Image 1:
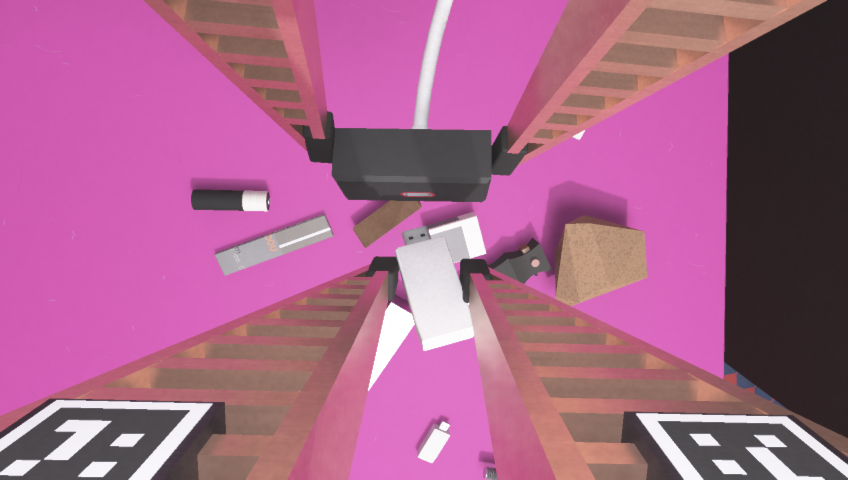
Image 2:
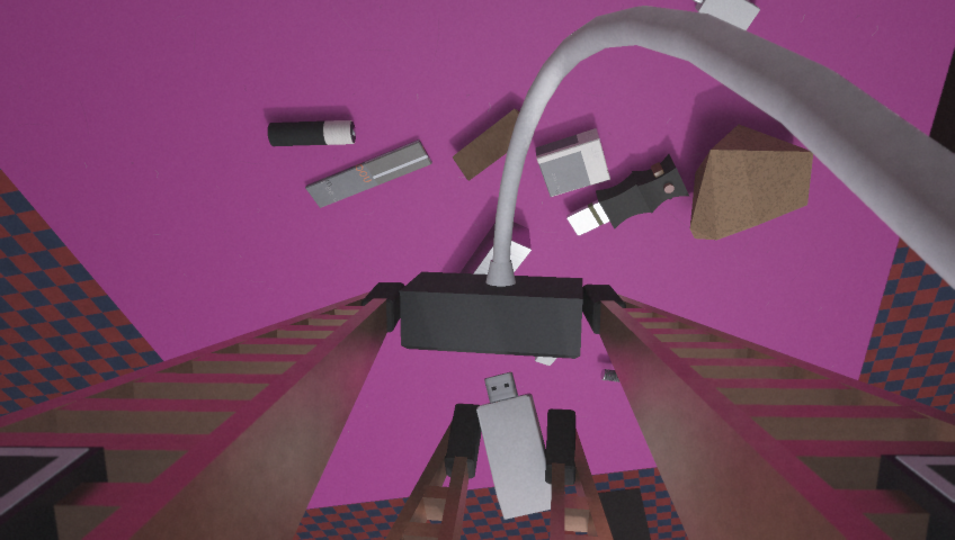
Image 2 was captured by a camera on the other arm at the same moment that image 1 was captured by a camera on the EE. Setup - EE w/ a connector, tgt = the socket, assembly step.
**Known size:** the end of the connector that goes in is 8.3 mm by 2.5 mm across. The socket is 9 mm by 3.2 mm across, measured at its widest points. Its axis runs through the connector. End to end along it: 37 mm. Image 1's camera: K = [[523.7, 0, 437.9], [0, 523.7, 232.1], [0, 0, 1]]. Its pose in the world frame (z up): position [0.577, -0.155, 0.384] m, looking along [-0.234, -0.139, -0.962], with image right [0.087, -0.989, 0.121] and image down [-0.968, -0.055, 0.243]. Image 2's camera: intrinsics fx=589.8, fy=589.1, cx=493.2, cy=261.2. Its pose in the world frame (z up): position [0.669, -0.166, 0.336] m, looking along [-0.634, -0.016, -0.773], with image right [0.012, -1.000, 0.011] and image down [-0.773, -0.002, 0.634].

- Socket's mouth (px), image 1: (417, 194)
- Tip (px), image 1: (414, 230)
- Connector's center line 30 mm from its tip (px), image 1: (441, 316)
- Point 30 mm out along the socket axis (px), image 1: (414, 291)
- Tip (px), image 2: (498, 374)
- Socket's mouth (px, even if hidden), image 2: (500, 338)
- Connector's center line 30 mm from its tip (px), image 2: (524, 484)
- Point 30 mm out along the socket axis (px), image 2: (499, 438)
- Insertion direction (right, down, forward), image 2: [0.01, -0.98, -0.21]
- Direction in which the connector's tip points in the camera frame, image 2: [-0.24, -0.95, 0.18]
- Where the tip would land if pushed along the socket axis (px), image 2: (498, 337)
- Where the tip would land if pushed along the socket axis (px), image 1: (415, 195)
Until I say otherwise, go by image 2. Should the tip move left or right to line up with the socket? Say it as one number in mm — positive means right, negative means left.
1
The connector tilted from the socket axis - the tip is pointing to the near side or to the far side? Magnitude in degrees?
Far side, 22.9°
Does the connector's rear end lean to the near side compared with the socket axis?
Yes
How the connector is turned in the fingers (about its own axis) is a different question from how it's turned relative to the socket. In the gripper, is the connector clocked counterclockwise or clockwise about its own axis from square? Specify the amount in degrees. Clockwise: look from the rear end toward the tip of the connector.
Counterclockwise, 3.2°
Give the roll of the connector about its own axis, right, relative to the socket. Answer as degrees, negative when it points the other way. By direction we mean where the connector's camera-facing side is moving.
1.9
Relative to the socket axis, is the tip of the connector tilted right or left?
Left
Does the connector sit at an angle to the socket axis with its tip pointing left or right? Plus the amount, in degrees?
Left, 14.5°
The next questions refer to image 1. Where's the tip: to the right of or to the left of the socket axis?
Left
